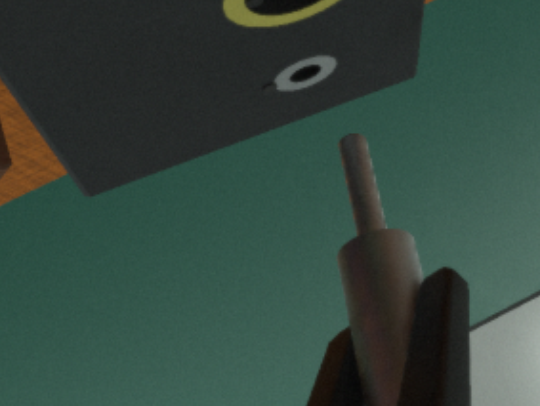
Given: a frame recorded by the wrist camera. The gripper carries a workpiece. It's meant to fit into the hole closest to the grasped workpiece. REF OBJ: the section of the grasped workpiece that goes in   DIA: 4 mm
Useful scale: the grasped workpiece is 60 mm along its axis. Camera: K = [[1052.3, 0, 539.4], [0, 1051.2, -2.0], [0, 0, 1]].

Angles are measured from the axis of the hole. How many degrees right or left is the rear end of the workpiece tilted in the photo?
8° left.

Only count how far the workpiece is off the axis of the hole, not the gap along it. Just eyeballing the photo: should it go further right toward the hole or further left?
It should go further left.

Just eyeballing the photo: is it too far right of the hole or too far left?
It's too far right.

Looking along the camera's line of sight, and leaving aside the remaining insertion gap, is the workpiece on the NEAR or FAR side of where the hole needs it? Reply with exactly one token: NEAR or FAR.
FAR

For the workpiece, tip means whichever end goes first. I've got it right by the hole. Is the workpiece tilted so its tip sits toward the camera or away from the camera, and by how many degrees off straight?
Tip away from the camera, 15°
